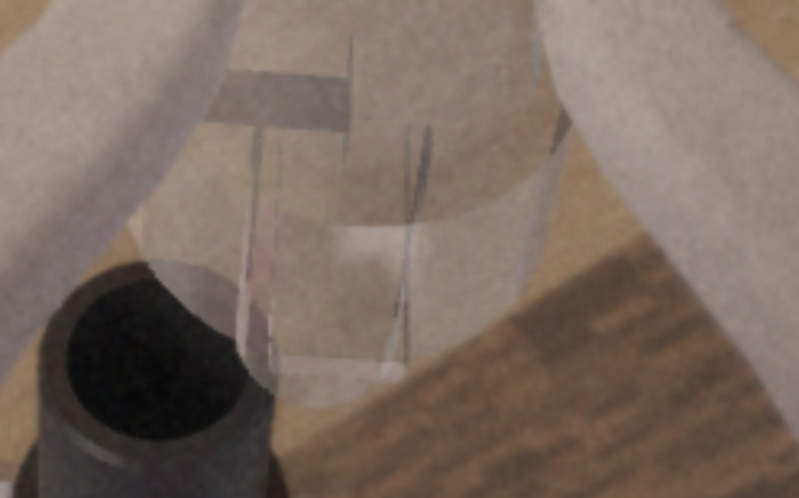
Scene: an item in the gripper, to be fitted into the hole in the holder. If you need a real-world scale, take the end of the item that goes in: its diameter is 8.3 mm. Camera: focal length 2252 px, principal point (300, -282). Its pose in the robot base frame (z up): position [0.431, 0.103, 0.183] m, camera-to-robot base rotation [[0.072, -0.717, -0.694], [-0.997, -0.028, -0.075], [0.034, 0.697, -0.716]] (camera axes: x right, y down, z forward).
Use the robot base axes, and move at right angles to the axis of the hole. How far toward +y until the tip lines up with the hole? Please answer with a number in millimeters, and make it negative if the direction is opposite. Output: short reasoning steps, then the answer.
Move to the right ≈ -7.9 mm, along [0.00, -1.00, 0.10]
Move further from the camera ≈ -0.8 mm, along [-0.04, -0.10, -0.99]
y: -7.9 × -1.0 + -0.8 × -0.1 = 8.0 mm
Final answer: 8.0
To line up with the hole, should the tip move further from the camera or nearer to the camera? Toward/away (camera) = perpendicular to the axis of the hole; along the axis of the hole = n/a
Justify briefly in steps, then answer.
Tip at (316, 338), hole at (158, 357)
Gap along the axis ≈ 1.9 mm
Pushed straight in, it lands at (313, 358)
Its miss has a component of 13.3 px further from the camera
Scale that way ≈ 17.07 px/mm
Offset = 13.3 / 17.07 = 0.8 mm
Final answer: nearer
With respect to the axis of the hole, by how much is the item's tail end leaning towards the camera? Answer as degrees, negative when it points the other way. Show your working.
If it were straight, the item would be seen about 33° from end-on
It's seen about 33° from end-on
Its tail end leans 33 - 33 = 0°
Final answer: 0
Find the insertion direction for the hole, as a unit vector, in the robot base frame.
[-1.00, 0.00, 0.04]
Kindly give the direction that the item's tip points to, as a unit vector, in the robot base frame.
[-1.00, 0.00, 0.04]
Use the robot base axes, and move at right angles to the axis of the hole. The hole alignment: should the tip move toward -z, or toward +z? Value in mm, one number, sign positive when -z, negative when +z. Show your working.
Move to the right ≈ -7.9 mm, along [0.00, -1.00, 0.10]
Move further from the camera ≈ -0.8 mm, along [-0.04, -0.10, -0.99]
z: -7.9 × 0.1 + -0.8 × -0.99 = 0.0 mm
Final answer: 0.0
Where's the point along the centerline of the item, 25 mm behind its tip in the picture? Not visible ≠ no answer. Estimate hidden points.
(359, 17)
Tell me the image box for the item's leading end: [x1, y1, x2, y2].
[239, 272, 392, 407]
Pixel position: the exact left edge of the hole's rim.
(67, 348)
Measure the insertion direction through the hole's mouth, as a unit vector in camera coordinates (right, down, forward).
[-0.07, 0.74, 0.67]
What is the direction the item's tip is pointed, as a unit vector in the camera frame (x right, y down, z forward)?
[-0.07, 0.74, 0.67]
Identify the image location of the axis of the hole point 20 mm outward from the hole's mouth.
(171, 113)
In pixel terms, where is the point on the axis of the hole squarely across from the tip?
(159, 336)
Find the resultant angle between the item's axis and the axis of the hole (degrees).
0 deg
